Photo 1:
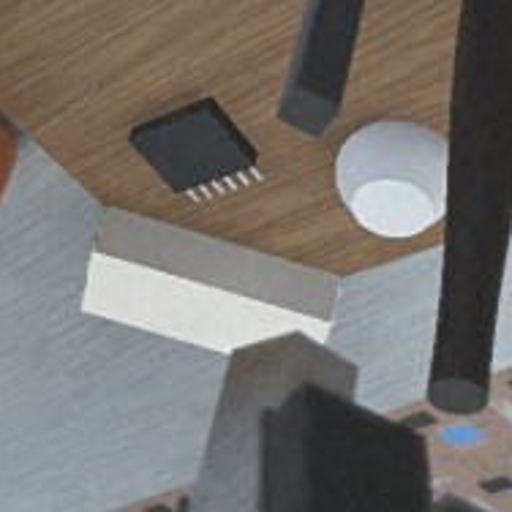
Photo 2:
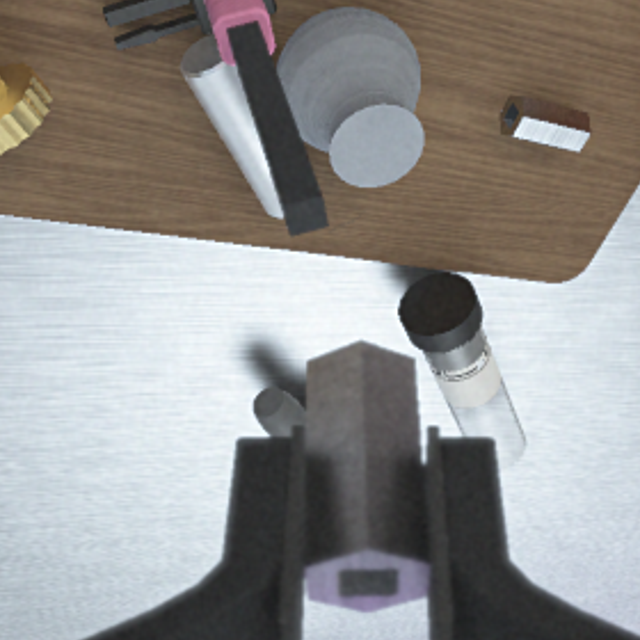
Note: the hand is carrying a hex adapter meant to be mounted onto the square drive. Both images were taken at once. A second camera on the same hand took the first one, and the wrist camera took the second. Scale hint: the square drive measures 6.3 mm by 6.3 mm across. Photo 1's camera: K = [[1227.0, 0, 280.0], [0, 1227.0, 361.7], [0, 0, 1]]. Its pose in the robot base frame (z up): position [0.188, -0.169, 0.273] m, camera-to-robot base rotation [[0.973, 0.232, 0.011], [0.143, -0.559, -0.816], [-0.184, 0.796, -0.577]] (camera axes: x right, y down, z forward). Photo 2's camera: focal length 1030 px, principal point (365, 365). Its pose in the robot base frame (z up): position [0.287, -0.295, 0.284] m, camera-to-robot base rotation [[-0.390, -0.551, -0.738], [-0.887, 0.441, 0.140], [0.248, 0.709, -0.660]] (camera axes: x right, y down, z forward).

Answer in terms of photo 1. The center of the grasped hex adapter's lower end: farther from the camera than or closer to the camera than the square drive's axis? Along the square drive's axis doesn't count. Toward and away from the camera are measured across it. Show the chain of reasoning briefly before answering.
Photo 1: leading end at (292, 384), square drive at (307, 112)
Photo 2: leading end at (360, 376), square drive at (306, 216)
Let g be the gap along the axis, d the offset away from photo 1's camera, and s the offset to the right in photo 1
s ≈ 5.5 mm
In photo 1 it looks 27.7 mm out along the axis: 0.69 g + 0.73 d - 0.02 s = 27.7
In photo 2 it looks 0.0 mm across the axis (right is positive): 0.98 d - 0.2 s = 0.0
Solving: g = 39.1 mm, d = 1.1 mm
Answer: farther
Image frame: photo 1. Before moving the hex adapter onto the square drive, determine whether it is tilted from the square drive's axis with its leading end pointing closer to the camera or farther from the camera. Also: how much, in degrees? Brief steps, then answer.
If it were straight, the hex adapter would be seen about 56° from end-on
It's seen about 42° from end-on
Its back end leans 56 - 42 = 14° closer to the camera, so its leading end points farther from the camera
Answer: farther, 14 degrees
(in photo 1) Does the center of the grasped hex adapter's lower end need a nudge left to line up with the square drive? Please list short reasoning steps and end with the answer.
Leading end at (292, 384), square drive at (307, 112)
Gap along the axis ≈ 39.3 mm
Pushed straight on, it lands at (349, 129)
Its miss has a component of 44.1 px right
Scale that way ≈ 8.06 px/mm
Offset = 44.1 / 8.06 = 5.5 mm
Answer: yes
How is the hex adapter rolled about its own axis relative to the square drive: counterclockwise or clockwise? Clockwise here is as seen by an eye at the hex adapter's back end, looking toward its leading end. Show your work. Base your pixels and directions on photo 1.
Across its leading end, its midline runs from (236, 349) to (348, 417)
Matched to the square drive, that would run from (232, 354) to (352, 412)
So it's rolled about 7° clockwise
Answer: clockwise
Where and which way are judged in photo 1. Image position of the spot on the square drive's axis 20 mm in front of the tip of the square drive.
(277, 231)
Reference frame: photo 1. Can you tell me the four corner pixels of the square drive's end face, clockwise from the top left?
(295, 84), (341, 107), (319, 139), (274, 117)
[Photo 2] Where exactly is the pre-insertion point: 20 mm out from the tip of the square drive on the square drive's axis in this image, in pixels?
(335, 303)
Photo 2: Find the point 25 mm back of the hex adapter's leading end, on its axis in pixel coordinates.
(367, 556)
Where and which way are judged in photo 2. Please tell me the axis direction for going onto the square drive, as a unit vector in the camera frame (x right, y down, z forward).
[-0.25, -0.71, 0.66]
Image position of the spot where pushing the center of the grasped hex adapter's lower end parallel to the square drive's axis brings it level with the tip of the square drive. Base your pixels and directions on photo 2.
(296, 189)
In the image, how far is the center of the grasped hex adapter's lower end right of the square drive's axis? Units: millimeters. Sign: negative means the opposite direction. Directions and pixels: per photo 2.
0.0
